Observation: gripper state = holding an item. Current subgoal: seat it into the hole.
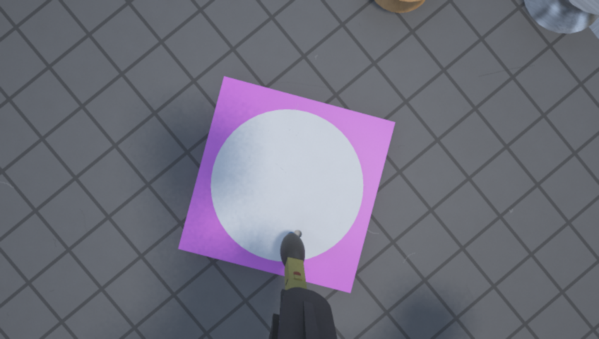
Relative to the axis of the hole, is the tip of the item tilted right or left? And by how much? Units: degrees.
1.9° left
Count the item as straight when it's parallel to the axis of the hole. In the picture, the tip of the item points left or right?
left
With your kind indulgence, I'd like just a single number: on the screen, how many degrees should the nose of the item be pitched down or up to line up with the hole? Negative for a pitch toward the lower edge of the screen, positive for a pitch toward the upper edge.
-18.8°
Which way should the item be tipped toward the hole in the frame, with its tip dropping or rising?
dropping
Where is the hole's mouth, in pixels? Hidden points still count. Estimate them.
[297, 234]
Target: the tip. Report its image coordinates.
[291, 234]
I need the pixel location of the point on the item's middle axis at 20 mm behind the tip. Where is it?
[293, 257]
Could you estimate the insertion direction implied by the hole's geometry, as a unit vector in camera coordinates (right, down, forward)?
[-0.03, 0.00, 1.00]
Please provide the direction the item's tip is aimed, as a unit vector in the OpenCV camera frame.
[-0.06, -0.32, 0.95]
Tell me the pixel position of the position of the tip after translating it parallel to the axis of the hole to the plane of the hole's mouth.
[291, 234]
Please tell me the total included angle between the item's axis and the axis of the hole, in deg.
18.9
